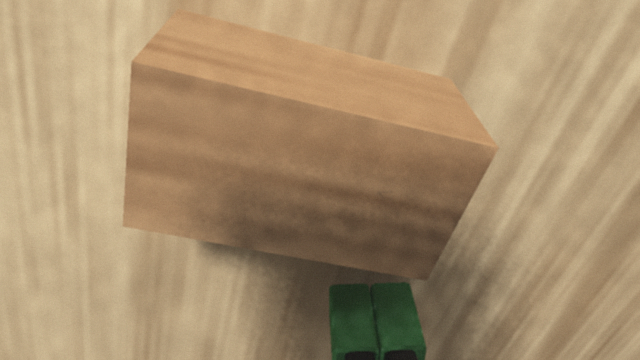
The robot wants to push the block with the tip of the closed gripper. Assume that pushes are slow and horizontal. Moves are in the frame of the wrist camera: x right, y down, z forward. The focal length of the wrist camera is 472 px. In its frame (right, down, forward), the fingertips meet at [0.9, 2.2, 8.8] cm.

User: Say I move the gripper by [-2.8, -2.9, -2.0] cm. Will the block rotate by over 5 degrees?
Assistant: Yes.

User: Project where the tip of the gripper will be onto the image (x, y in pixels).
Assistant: [188, 129]

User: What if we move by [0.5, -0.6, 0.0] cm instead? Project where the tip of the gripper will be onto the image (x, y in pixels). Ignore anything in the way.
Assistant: [397, 264]
